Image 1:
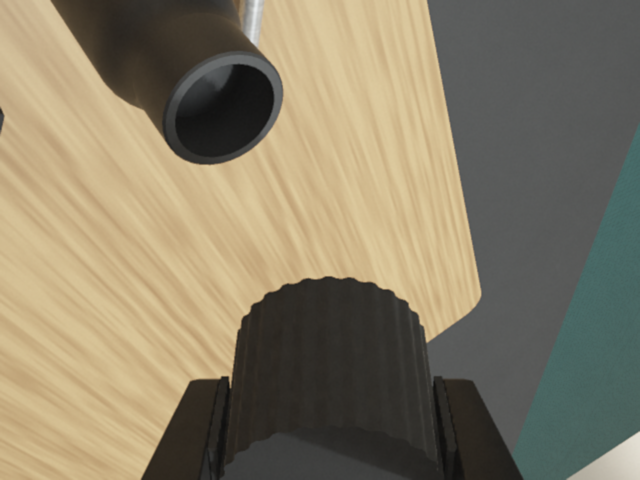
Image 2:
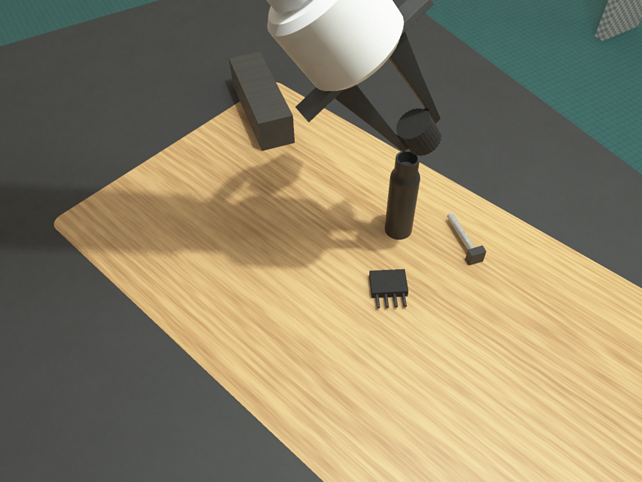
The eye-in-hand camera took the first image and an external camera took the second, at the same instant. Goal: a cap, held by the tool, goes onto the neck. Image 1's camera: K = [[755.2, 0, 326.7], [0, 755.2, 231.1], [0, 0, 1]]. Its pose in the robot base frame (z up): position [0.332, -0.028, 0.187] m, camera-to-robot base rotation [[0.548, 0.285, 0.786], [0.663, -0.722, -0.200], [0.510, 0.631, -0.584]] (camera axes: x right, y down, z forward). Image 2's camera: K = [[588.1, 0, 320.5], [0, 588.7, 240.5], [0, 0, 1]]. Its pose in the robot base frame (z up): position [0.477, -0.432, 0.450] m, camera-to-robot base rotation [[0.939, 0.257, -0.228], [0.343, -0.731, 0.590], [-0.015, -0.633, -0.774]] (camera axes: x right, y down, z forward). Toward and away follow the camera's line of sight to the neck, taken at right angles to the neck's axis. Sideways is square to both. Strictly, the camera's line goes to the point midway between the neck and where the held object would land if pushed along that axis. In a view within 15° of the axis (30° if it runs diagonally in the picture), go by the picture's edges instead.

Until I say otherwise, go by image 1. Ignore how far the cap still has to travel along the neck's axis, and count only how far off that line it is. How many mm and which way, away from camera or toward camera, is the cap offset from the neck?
17.7 mm away from the camera.
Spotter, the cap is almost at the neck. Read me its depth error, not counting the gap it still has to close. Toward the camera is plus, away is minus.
-17.7 mm
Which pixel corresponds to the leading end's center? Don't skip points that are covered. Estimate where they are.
[331, 344]
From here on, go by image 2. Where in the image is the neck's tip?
[407, 158]
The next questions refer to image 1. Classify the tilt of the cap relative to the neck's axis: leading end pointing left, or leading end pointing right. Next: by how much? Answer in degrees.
Right, 25°
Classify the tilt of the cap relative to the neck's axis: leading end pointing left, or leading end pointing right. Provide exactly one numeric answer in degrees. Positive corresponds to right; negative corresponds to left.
25
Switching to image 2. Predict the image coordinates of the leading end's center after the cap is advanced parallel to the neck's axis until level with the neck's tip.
[419, 172]
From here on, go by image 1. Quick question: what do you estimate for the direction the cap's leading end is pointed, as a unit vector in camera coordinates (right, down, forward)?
[0.00, -0.65, 0.76]
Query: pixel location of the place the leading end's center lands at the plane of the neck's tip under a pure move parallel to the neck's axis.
[229, 202]
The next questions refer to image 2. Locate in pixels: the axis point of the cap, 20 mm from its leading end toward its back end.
[415, 126]
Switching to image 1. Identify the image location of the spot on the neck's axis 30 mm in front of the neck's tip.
[321, 230]
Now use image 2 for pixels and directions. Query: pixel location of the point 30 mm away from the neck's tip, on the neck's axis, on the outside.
[411, 131]
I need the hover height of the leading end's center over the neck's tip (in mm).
35.1 mm
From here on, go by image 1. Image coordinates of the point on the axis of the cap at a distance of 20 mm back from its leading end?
[331, 460]
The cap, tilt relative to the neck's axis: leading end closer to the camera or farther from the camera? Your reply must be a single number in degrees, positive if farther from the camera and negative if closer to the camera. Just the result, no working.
19
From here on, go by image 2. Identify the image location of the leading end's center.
[424, 140]
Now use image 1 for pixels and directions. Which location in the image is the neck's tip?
[226, 112]
